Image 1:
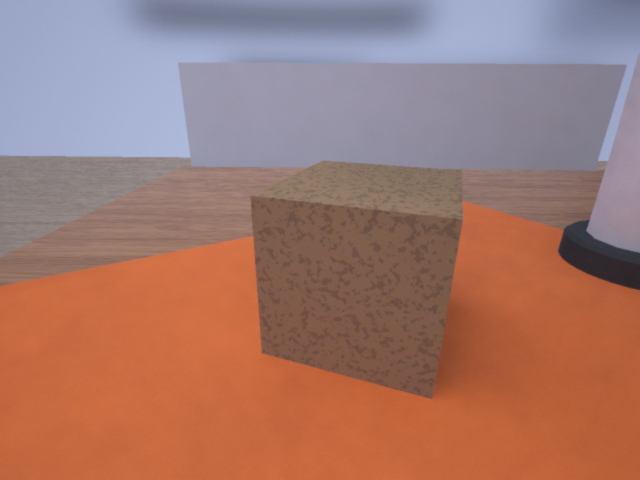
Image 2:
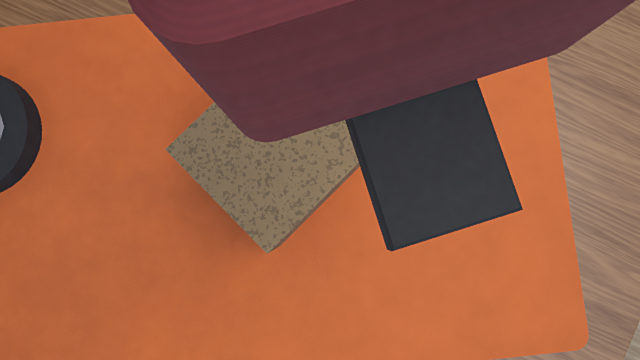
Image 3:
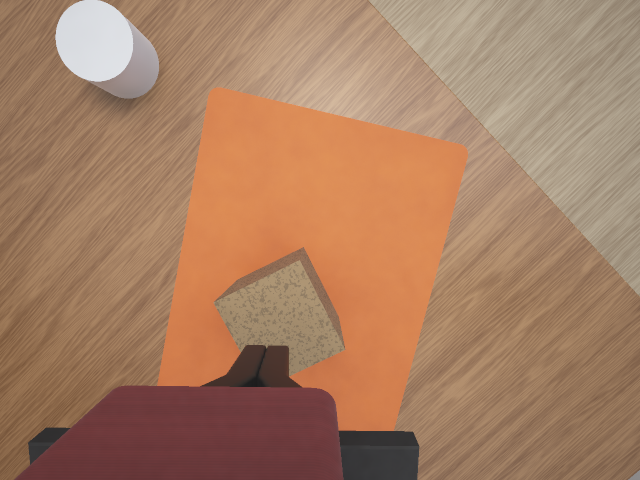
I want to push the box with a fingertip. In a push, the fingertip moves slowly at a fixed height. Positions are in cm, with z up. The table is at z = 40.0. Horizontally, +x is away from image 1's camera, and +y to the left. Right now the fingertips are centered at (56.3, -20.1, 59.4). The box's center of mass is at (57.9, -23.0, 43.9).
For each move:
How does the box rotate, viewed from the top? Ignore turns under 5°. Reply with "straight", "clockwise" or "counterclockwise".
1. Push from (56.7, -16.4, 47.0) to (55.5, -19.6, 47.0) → counterclockwise
